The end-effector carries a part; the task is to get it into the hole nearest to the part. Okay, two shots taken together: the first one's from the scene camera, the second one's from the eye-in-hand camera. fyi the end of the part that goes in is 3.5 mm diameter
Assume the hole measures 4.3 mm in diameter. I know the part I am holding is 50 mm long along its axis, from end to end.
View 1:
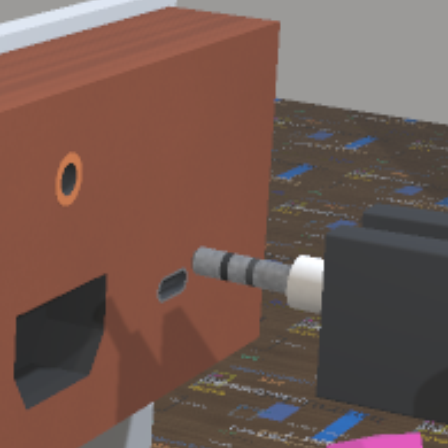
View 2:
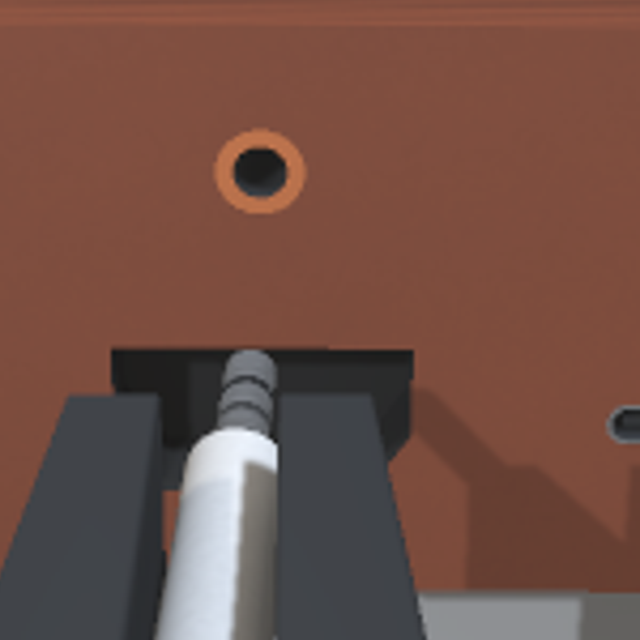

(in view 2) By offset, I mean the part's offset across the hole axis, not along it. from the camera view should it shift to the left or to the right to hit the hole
to the left
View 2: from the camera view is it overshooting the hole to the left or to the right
to the right
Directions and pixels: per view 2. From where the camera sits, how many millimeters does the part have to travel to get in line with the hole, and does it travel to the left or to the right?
0.7 mm, to the left
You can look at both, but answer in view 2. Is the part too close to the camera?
No.
